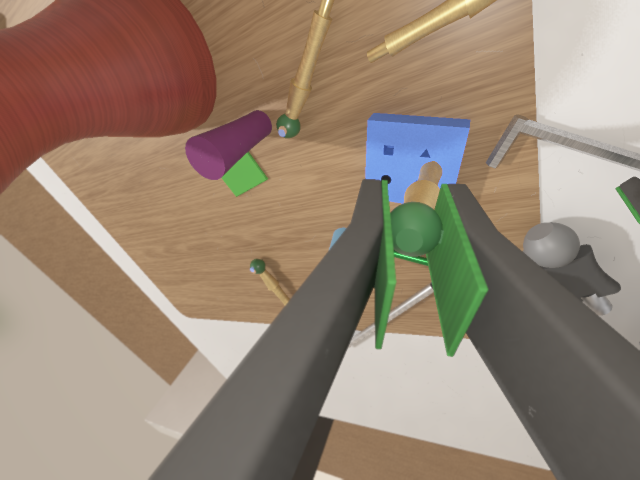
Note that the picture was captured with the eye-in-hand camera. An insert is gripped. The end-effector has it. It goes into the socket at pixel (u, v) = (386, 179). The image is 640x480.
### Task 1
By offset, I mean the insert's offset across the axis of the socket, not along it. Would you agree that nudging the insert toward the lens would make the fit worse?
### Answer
Yes
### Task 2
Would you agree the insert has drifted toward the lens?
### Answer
Yes
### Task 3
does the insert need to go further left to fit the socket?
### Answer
yes
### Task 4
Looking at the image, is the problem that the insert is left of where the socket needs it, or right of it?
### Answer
It's right of it.
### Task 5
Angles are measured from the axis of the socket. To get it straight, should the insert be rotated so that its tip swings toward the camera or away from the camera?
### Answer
Toward the camera
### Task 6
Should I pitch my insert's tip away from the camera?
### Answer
No.
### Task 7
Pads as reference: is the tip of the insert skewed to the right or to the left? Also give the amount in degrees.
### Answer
15° right
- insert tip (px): [432, 166]
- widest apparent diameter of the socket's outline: 11 px
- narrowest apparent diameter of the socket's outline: 9 px
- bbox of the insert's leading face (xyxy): [426, 160, 439, 172]
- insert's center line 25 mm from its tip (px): [427, 184]
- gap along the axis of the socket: 21.2 mm
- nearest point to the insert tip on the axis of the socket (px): [375, 200]
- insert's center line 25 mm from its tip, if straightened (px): [424, 198]
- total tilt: 12°
